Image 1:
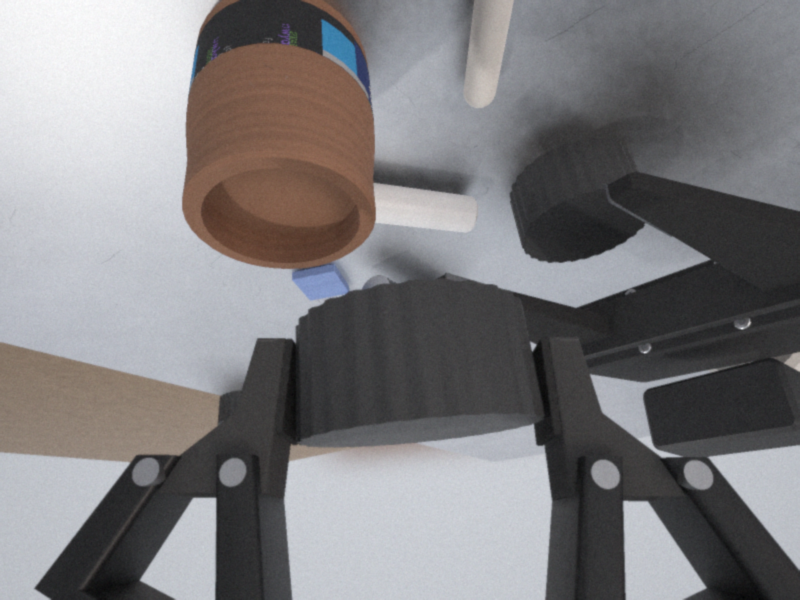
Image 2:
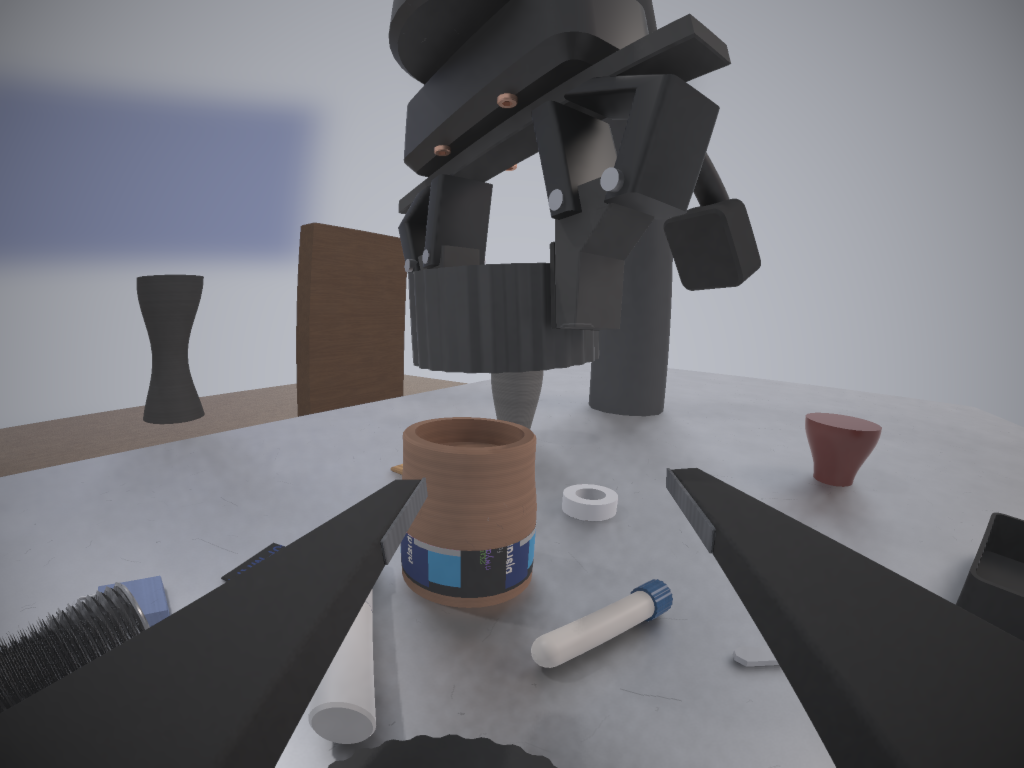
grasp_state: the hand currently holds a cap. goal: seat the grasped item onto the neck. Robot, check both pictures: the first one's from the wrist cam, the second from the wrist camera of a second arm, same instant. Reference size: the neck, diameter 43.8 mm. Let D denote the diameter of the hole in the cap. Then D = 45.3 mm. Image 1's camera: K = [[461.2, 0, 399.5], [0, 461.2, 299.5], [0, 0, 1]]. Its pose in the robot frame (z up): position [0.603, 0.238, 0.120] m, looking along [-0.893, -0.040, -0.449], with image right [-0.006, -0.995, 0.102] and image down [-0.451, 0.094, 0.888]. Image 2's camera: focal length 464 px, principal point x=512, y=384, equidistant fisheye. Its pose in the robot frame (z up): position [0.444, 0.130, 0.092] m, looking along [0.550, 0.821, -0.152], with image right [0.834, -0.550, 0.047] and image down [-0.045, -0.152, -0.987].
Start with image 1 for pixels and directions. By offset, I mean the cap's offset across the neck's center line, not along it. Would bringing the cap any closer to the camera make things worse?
No

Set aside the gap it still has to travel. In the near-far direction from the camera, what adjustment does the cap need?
Move it nearer the camera.

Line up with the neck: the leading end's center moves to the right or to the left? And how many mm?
Left, 27.1 mm

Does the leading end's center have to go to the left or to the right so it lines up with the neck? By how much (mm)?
Left, 27.1 mm

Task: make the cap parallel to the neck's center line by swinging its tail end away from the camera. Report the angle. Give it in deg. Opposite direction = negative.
-5
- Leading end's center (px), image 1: x=409, y=325
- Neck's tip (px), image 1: x=283, y=222
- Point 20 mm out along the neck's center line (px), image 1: x=282, y=297
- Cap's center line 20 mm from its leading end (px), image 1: x=419, y=418
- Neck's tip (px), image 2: x=469, y=431
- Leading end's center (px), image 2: x=506, y=357
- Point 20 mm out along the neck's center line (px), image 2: x=471, y=370
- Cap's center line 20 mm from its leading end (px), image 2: x=503, y=281
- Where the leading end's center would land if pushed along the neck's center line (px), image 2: x=501, y=456
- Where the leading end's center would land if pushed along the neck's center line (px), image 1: x=397, y=224

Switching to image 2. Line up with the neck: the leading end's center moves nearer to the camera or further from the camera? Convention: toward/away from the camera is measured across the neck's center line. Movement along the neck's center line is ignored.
Further

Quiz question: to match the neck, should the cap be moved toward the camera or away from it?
Away from it

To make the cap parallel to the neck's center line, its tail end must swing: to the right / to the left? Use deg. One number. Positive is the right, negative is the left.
5
